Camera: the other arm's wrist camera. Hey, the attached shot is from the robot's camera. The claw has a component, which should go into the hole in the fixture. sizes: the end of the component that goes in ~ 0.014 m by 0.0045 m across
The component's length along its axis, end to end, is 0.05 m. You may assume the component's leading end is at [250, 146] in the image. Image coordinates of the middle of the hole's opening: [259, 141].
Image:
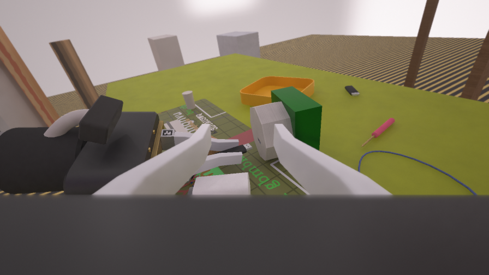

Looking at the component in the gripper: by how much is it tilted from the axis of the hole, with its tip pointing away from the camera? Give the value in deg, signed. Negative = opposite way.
+7

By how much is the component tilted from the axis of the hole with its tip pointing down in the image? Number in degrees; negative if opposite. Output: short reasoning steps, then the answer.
Tip at [250, 146]
20 mm back along its center line: [237, 150]
If it were straight, that would be at [236, 149]
The difference has a component of 1.1 px down in the image
At about 0.74 px/mm, that's 1.1 / 0.74 = 1.5 mm
Its rear end leans asin(1.5 / 20) = 4° that way, so its tip points up in the image
So: -4
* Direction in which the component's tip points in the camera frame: [0.93, -0.29, 0.24]
